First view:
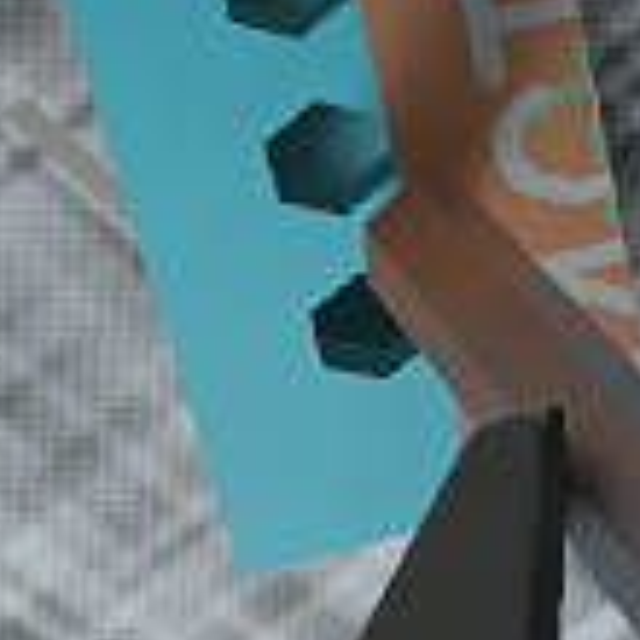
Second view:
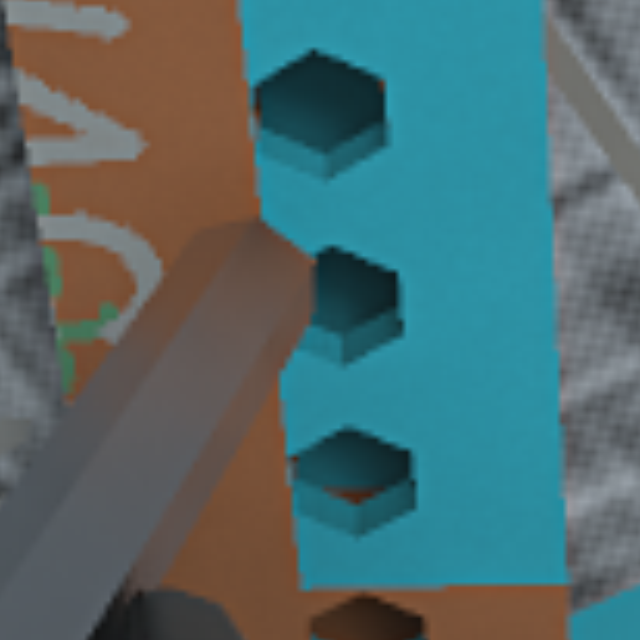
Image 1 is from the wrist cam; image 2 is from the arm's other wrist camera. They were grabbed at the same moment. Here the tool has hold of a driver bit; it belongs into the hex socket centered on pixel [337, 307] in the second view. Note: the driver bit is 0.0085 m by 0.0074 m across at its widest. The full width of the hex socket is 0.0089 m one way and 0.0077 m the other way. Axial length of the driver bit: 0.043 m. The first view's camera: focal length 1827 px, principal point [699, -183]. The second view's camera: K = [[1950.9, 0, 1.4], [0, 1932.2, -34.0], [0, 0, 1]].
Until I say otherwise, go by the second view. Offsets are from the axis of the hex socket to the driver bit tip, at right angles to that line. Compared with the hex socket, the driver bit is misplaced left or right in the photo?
Left

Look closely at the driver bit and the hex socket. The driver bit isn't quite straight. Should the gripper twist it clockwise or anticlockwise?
anticlockwise

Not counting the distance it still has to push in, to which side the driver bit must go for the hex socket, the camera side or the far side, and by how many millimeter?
To the far side, 4.5 mm.

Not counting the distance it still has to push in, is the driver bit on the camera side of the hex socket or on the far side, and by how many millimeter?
On the camera side, 4.5 mm.

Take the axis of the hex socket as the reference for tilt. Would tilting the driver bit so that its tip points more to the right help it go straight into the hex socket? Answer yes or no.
no
